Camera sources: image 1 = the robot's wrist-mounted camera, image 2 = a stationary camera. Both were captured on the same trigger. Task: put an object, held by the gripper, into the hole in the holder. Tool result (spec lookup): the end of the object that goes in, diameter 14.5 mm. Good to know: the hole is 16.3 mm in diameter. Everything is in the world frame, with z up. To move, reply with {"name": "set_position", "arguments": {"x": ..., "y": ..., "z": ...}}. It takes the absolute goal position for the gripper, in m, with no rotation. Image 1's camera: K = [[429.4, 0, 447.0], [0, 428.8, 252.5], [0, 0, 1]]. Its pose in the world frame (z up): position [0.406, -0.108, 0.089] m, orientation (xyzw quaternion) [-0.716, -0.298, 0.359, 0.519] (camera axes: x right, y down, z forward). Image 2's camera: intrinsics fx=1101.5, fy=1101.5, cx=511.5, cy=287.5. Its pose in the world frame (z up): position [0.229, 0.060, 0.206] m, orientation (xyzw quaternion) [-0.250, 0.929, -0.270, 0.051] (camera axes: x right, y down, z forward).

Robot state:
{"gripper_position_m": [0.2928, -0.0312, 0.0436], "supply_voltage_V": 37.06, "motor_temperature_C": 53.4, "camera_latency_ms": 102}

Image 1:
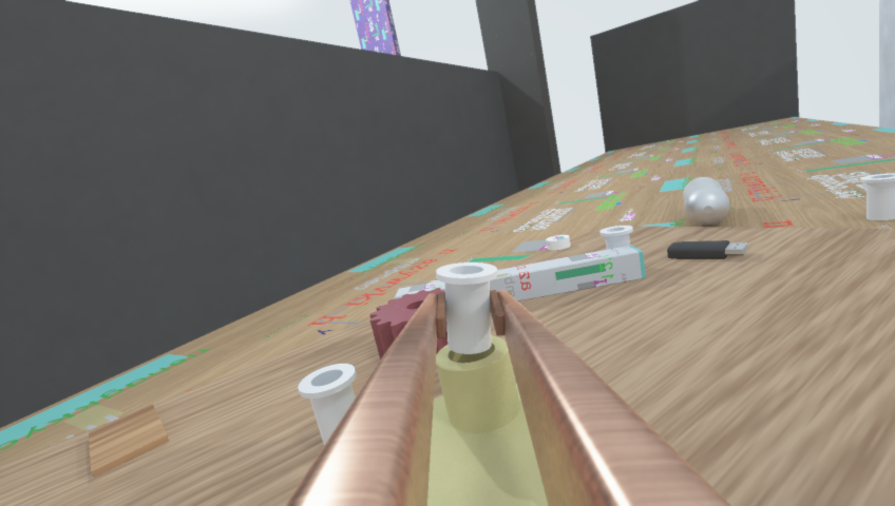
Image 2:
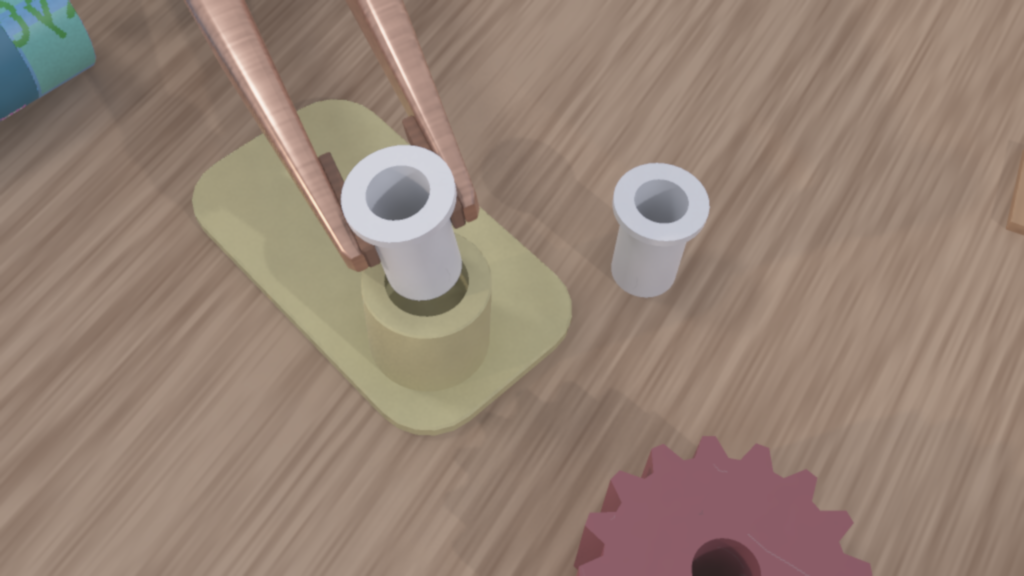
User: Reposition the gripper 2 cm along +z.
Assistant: {"name": "set_position", "arguments": {"x": 0.2928, "y": -0.0312, "z": 0.0636}}
